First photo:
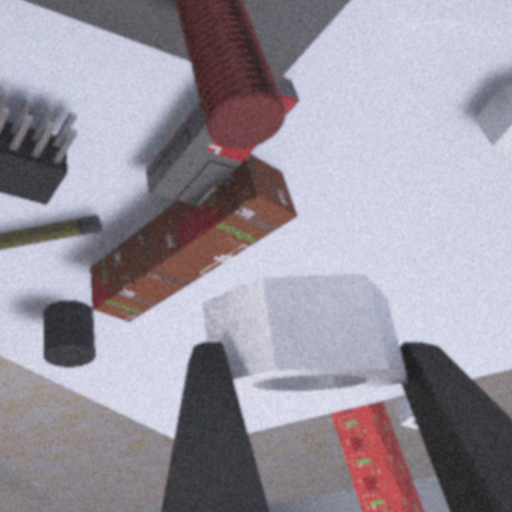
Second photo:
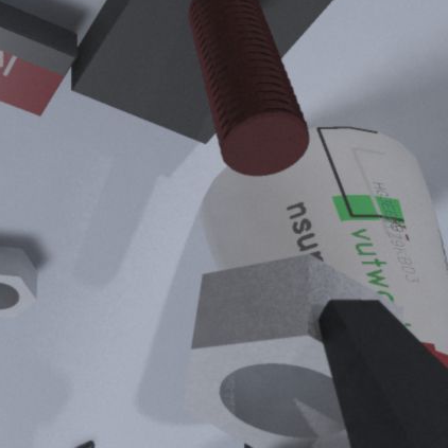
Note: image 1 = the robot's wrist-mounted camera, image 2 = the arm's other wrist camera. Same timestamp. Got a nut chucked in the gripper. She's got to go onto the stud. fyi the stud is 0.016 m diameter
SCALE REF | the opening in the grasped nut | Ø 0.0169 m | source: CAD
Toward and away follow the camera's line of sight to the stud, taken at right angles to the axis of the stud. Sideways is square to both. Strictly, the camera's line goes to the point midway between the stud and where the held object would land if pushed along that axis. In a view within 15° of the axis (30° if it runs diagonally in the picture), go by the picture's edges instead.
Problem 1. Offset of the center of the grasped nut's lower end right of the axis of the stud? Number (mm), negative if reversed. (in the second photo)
-4

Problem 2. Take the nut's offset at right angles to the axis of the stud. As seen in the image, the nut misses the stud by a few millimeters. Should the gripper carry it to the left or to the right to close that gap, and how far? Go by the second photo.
To the right, 4 mm

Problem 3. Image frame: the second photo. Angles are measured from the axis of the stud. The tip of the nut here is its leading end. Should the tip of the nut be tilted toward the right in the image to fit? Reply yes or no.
no

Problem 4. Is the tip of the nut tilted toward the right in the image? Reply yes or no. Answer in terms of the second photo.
yes

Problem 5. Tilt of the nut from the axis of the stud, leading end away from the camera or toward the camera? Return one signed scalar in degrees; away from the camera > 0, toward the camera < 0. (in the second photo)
7

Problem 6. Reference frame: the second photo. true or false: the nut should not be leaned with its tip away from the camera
true
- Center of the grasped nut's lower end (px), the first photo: [293, 299]
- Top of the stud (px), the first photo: [247, 123]
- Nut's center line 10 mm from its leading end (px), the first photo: [303, 360]
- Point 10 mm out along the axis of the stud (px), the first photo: [258, 159]
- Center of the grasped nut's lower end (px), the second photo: [289, 321]
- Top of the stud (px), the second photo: [265, 147]
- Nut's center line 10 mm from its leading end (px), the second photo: [287, 379]
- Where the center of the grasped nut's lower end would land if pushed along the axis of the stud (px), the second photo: [241, 147]
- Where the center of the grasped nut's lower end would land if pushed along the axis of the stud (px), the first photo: [243, 139]

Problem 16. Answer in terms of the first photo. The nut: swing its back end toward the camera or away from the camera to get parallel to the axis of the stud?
Toward
